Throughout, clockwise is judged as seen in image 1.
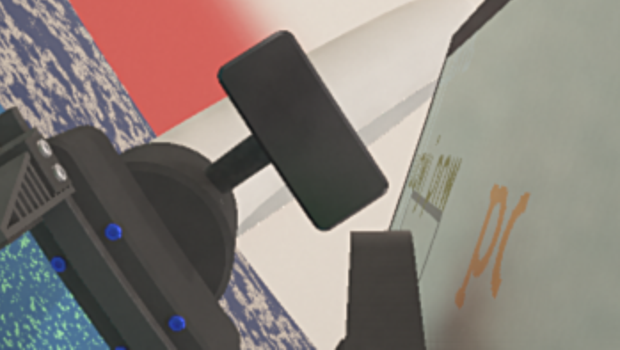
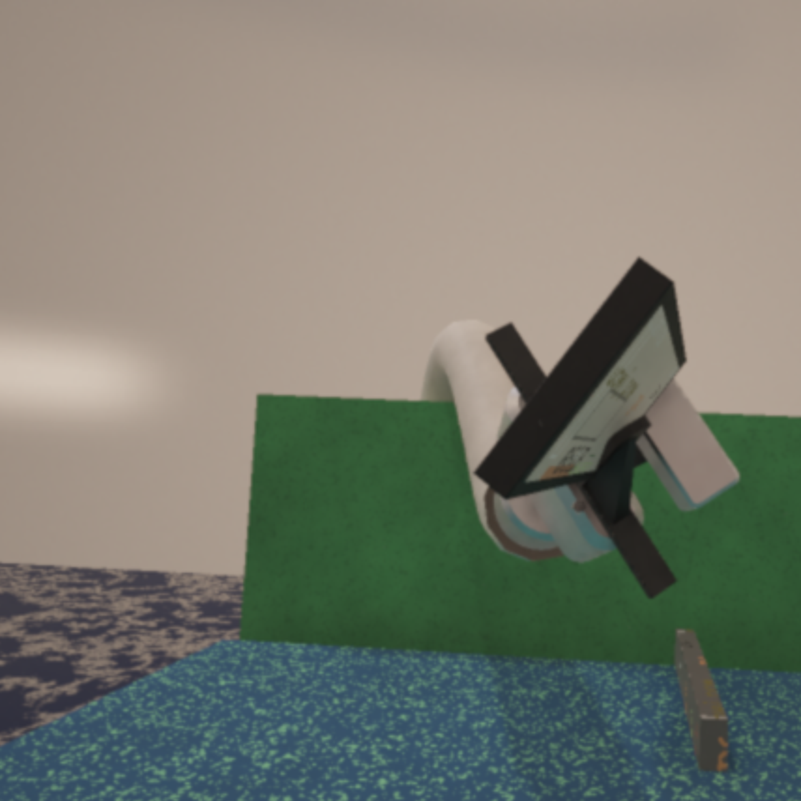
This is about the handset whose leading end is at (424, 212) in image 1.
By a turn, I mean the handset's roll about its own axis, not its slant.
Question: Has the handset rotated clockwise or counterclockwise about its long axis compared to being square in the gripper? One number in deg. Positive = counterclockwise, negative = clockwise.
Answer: -19
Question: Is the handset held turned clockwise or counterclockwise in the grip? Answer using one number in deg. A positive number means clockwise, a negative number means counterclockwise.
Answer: 19
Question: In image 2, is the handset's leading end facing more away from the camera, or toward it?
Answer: toward
